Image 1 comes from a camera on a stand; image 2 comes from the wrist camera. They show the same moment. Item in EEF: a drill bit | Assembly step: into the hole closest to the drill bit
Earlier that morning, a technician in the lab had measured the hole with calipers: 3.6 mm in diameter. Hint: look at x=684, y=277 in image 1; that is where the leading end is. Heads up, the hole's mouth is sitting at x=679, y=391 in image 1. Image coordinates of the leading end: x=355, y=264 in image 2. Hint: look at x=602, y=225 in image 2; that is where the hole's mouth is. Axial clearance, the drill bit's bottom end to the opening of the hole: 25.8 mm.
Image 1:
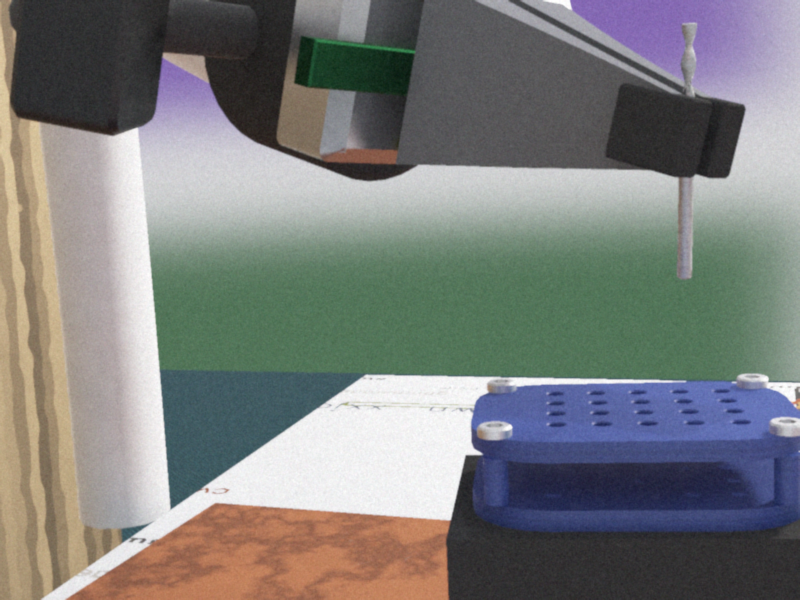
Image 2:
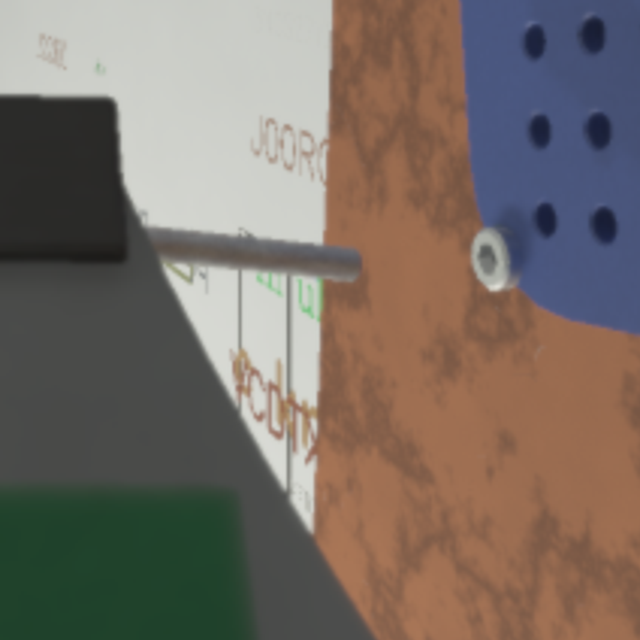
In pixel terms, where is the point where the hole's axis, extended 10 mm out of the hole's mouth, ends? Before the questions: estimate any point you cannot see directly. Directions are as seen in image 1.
x=678, y=348
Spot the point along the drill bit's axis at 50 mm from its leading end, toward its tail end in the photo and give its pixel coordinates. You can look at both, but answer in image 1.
x=688, y=52
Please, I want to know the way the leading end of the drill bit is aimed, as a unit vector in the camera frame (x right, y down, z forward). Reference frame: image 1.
[0.06, 0.94, 0.34]
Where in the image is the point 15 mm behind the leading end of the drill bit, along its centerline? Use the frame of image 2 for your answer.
x=207, y=249
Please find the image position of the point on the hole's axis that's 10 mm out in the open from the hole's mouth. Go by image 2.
x=512, y=235
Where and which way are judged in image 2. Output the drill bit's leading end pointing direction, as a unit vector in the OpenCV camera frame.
[0.97, 0.11, 0.23]
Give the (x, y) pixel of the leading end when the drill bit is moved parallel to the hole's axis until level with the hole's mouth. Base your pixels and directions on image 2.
x=593, y=237
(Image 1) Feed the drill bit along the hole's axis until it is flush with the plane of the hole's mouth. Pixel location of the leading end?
x=685, y=390
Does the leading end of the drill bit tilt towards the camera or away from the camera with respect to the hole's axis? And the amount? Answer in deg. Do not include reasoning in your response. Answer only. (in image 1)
Away, 11 degrees
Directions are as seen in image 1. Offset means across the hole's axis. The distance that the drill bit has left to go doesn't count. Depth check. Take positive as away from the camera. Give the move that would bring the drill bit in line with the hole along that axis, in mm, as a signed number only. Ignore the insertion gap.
-1.5
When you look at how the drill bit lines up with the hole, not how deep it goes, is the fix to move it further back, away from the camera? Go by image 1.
No
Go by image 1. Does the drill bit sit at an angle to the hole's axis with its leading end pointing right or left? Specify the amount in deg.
Left, 1 degree
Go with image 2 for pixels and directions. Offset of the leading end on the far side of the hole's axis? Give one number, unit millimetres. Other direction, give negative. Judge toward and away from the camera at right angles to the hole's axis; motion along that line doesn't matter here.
1.7
